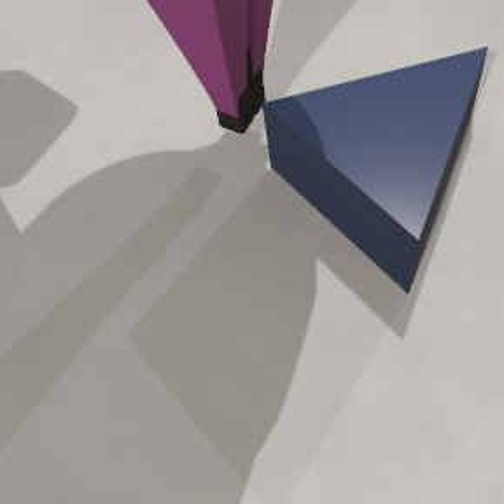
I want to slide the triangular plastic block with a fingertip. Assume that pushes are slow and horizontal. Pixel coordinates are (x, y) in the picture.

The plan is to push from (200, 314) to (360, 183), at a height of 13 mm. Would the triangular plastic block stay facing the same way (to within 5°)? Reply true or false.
true
